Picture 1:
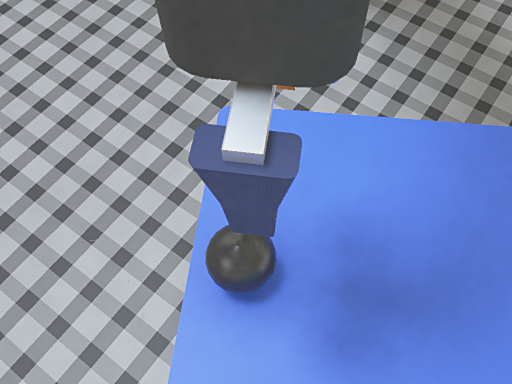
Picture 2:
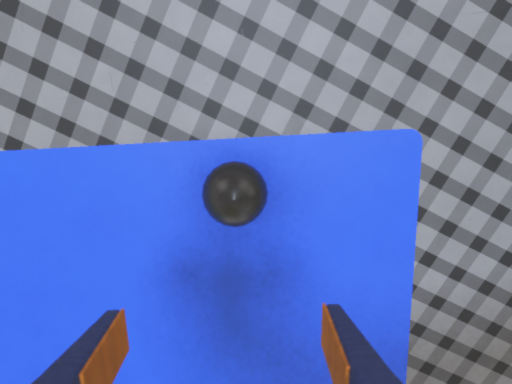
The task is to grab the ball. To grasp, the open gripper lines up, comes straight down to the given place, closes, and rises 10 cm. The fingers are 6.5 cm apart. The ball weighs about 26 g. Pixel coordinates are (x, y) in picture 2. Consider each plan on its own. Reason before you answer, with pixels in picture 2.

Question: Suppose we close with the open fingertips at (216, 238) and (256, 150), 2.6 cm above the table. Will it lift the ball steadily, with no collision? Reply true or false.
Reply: Way in: clear.
The fingers overlap it by 1.8 cm from their tips.
Width at the pads: 4.1 cm
Once gripped, the pads press on it about 10° from head-on.
Weight: about 26 g
Center of mass: (234, 193), 0.1 cm horizontally from the middle of where it's gripped
The pads can hold that.
Answer: true

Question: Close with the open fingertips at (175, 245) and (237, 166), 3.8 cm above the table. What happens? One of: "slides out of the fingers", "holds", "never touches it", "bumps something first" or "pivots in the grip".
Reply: Way in: clear.
The fingers overlap it by 0.5 cm from their tips.
They meet a corner or a slope.
That's too steep for friction to hold.
Answer: slides out of the fingers

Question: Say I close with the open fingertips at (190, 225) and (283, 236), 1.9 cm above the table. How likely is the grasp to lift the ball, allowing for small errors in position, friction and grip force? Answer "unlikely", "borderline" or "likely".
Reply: Way in: clear.
The fingers overlap it by 1.3 cm from their tips.
They only catch its edge, so the first finger pushes it aside.
Answer: unlikely

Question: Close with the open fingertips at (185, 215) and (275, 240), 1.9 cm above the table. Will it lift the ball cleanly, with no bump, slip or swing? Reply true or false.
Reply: Way in: clear.
The fingers overlap it by 1.6 cm from their tips.
They only catch its edge, so the first finger pushes it aside.
Answer: false

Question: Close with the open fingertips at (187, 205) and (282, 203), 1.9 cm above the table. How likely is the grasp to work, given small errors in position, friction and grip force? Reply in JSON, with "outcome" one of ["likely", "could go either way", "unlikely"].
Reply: Way in: clear.
The fingers overlap it by 2.5 cm from their tips.
Width at the pads: 4.3 cm
Once gripped, the pads press on it about 10° from head-on.
Weight: about 26 g
Center of mass: (234, 193), 0.8 cm horizontally from the middle of where it's gripped
The pads can hold that.
Answer: {"outcome": "likely"}
